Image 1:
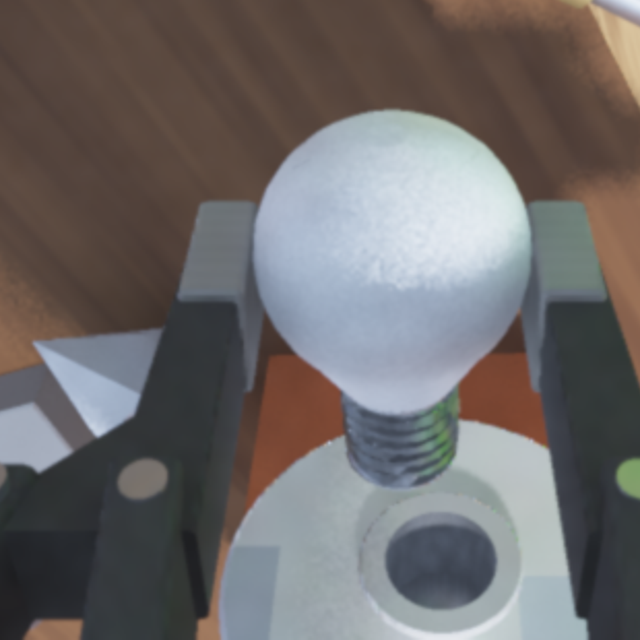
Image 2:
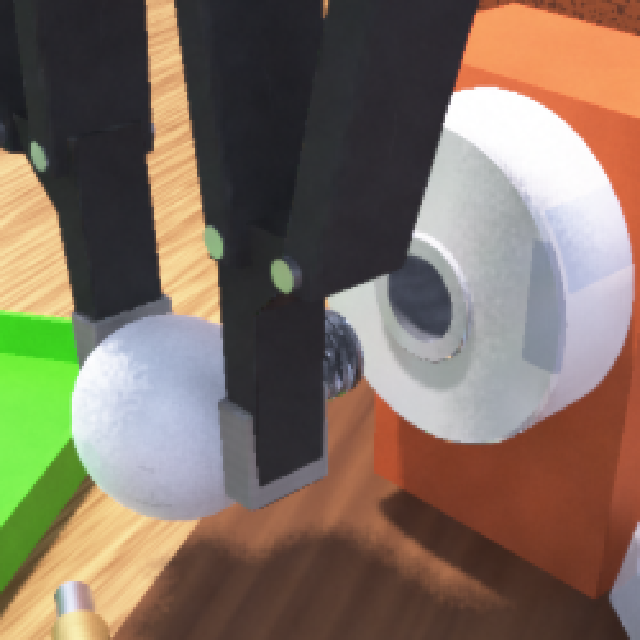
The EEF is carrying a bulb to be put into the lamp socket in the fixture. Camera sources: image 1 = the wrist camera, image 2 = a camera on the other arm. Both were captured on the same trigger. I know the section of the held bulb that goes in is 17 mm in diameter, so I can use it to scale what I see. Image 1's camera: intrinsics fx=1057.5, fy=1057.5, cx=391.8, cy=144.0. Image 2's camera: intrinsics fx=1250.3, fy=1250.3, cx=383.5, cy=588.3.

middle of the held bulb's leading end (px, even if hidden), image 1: [402, 446]
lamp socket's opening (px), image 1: [440, 558]
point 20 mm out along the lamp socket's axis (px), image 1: [440, 478]
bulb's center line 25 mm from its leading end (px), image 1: [396, 323]
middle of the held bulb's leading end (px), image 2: [335, 349]
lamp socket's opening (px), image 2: [418, 299]
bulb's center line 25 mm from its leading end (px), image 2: [234, 393]
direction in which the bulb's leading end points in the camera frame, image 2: [0.70, -0.43, 0.57]
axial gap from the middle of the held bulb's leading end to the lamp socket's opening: 29 mm
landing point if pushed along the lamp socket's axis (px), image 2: [439, 302]
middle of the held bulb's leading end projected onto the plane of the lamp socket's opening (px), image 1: [406, 566]
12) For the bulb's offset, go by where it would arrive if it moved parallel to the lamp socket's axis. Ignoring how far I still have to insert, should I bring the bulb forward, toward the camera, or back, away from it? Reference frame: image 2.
I should bring it back.
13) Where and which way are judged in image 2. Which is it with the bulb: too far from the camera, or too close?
Too close to the camera, 5 mm.
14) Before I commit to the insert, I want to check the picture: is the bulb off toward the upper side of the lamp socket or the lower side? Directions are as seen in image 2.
It's off toward the lower side in the picture.
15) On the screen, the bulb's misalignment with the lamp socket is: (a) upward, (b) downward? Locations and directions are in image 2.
(b) downward
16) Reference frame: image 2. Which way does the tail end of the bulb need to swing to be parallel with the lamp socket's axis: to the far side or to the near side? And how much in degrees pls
1 deg to the far side
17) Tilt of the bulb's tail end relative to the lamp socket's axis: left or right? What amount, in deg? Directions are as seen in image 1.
0 deg
